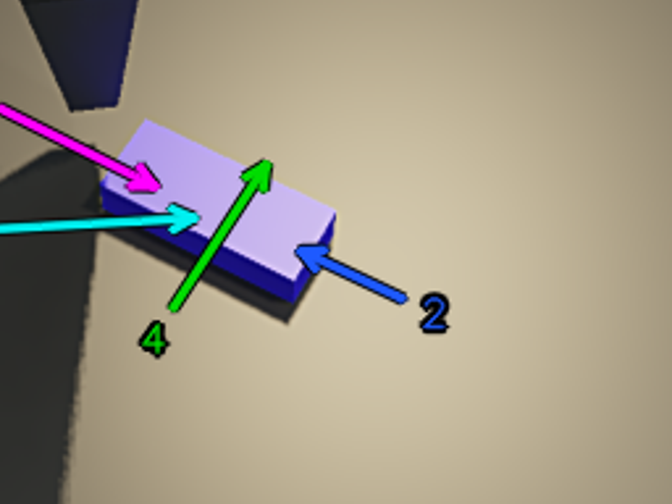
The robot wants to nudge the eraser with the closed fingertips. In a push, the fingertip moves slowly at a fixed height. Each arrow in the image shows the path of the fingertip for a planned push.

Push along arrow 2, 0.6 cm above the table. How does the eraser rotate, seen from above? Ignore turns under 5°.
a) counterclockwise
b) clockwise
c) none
c
